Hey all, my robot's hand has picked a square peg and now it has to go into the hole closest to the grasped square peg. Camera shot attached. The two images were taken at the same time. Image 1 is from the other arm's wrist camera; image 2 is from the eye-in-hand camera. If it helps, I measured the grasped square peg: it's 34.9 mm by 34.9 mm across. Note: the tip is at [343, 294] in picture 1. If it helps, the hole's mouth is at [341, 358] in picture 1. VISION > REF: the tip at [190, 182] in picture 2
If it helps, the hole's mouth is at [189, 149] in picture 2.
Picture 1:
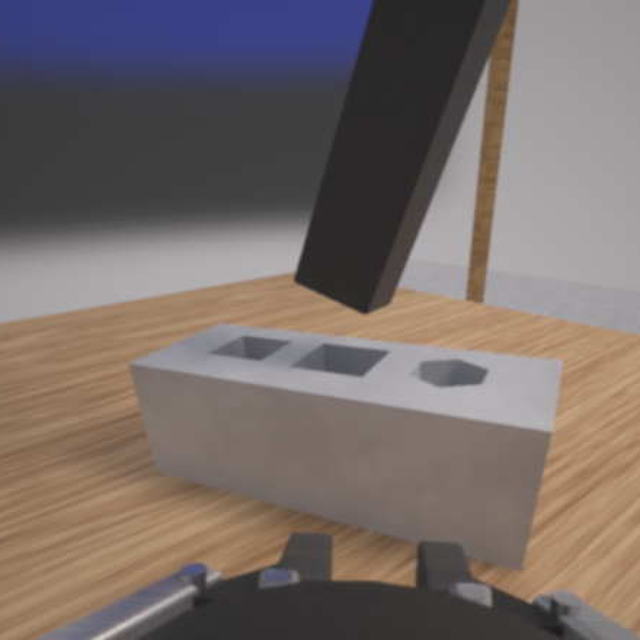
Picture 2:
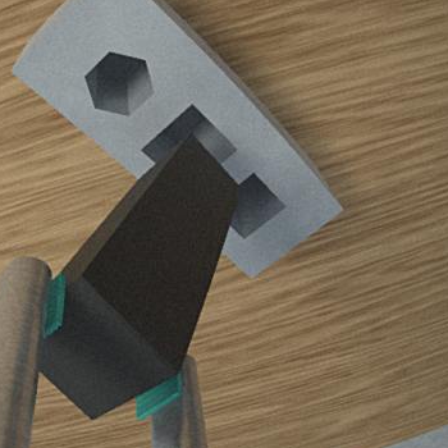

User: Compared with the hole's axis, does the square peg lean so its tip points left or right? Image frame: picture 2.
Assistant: right

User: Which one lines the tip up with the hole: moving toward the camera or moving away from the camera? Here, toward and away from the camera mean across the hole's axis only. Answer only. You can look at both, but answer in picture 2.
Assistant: toward

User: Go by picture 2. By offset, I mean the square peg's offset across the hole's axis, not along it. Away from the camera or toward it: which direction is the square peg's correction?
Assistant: Toward the camera.

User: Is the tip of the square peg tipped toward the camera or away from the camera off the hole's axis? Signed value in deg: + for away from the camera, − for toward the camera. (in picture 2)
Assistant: 14

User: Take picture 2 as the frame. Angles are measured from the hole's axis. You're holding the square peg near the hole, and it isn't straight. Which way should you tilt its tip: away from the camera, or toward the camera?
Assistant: toward

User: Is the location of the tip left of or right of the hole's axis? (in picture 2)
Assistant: left

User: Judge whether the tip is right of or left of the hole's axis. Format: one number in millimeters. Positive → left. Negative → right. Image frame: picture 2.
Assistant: 4.0

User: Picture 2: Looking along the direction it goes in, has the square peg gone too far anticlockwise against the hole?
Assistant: Yes

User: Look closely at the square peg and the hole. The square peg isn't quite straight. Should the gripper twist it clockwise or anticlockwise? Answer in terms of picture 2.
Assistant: clockwise
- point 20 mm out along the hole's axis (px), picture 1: [340, 315]
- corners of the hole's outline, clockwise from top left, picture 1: [288, 367], [323, 343], [390, 350], [362, 377]
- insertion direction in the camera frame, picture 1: [0.03, 0.87, 0.49]
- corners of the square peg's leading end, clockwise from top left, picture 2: [141, 177], [191, 134], [239, 187], [188, 227]
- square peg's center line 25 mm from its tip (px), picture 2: [178, 202]
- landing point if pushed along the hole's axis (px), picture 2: [183, 155]
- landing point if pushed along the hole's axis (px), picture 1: [345, 355]
